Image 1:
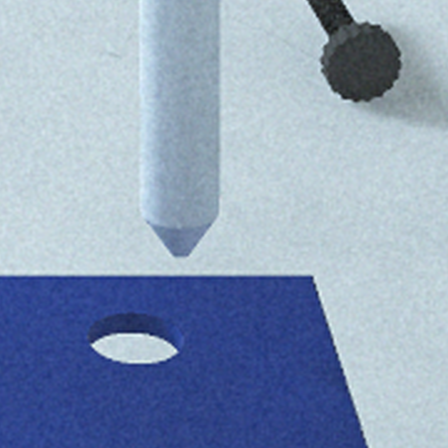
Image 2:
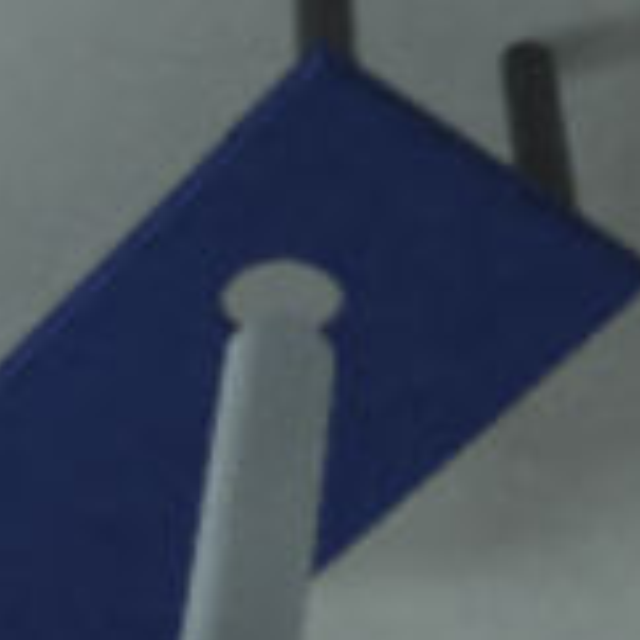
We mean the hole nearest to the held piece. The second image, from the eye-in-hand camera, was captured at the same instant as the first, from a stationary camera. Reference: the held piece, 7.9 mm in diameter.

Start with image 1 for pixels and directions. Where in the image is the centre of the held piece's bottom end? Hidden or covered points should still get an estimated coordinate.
[180, 254]
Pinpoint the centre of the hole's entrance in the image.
[135, 337]
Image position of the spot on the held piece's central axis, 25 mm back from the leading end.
[179, 23]
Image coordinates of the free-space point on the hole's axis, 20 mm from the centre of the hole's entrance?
[147, 164]
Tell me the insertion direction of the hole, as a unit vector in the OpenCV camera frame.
[-0.05, 0.88, 0.47]
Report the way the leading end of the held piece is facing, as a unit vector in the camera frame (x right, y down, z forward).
[0.02, 0.92, 0.40]
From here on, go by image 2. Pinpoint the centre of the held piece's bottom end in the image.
[286, 318]
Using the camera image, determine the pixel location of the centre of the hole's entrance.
[282, 309]
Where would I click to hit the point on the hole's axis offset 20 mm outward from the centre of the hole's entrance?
[286, 484]
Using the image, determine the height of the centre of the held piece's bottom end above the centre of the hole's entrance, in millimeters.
8 mm
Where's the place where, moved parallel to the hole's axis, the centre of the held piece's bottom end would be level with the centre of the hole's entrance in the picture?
[284, 253]
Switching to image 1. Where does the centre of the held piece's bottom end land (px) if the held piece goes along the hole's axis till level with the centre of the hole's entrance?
[175, 319]
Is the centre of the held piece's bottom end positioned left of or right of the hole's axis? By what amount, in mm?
Right, 4 mm
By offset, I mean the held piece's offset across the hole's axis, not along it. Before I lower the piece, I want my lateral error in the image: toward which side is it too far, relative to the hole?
The right.
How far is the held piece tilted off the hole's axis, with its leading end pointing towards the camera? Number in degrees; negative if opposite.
4
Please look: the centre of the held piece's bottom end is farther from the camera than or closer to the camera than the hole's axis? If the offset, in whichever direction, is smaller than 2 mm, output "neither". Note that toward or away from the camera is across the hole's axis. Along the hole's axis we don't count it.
Farther
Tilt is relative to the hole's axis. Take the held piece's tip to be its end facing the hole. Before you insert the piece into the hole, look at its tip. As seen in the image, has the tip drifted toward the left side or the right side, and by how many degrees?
The right side, 4 degrees
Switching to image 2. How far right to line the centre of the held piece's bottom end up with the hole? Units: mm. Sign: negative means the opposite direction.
0
